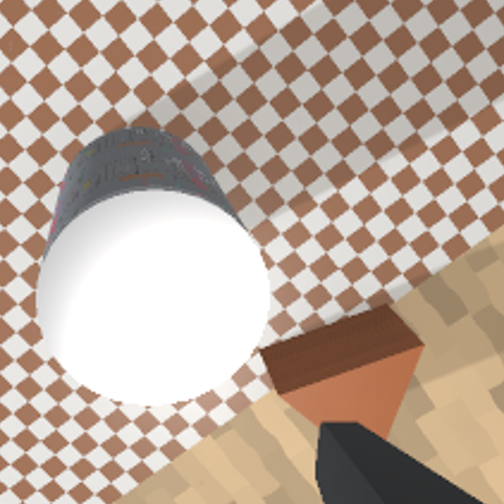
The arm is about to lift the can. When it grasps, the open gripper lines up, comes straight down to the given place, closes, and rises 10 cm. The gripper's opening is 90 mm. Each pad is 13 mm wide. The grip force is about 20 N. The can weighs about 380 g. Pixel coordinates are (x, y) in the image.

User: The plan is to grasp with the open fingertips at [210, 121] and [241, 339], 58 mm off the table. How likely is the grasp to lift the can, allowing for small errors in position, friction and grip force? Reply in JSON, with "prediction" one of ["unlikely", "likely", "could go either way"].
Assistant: {"prediction": "could go either way"}
